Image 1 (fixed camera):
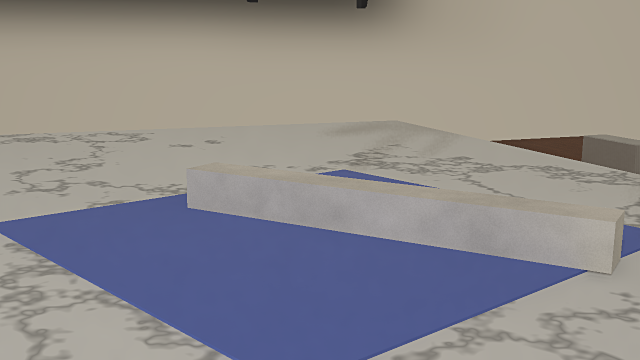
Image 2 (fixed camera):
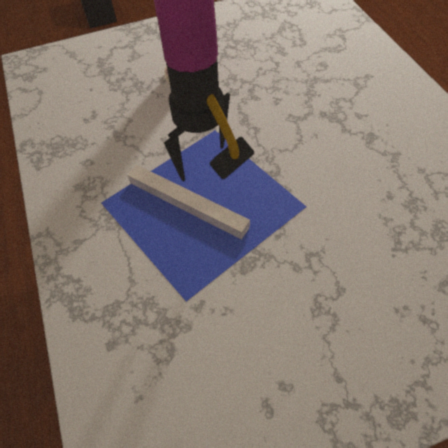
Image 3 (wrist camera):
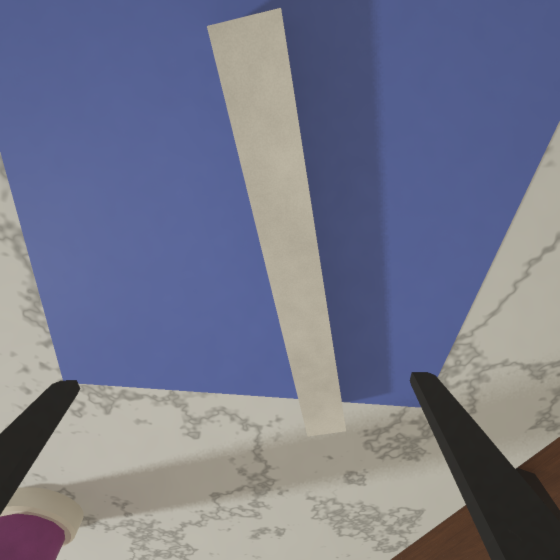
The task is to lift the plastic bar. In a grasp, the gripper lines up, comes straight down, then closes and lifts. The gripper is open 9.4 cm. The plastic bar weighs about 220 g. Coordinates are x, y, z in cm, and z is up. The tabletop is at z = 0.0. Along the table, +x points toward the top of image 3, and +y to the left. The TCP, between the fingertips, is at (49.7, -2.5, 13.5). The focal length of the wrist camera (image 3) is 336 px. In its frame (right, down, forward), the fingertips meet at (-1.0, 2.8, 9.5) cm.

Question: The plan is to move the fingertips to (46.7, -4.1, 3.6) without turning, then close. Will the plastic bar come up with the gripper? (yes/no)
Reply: no
